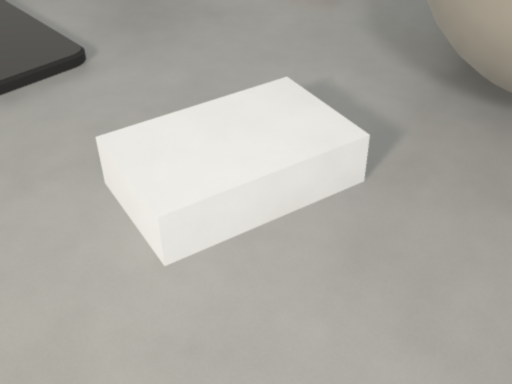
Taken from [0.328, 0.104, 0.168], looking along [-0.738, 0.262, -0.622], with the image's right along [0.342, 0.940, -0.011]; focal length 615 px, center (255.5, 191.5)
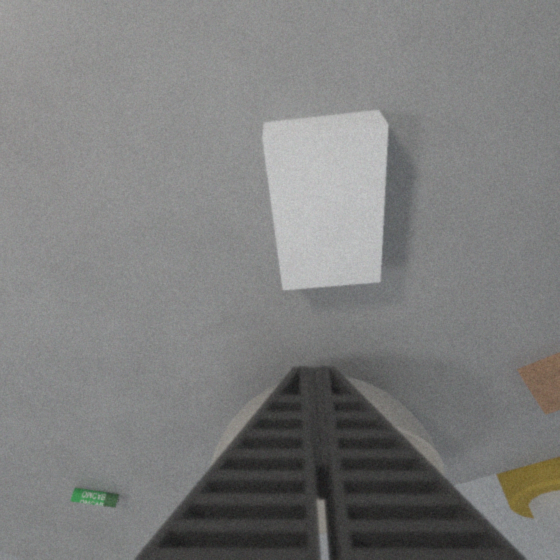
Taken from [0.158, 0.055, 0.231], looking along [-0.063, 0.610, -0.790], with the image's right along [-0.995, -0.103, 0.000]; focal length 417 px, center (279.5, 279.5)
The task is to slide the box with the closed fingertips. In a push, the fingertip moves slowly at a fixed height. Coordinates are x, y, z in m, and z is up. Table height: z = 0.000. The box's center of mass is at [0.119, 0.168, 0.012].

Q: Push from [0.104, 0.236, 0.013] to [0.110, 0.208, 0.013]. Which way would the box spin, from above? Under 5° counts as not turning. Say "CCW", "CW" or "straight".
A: straight
